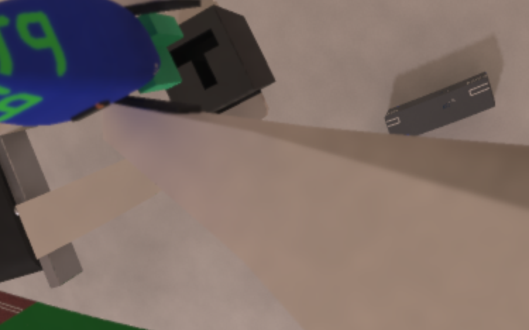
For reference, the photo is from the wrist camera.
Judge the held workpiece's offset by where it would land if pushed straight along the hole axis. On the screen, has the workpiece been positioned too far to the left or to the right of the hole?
It has been positioned too far to the left.
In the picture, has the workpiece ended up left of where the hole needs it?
Yes
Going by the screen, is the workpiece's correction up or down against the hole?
The correction is down on the screen.
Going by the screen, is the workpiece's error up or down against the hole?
The error is up on the screen.
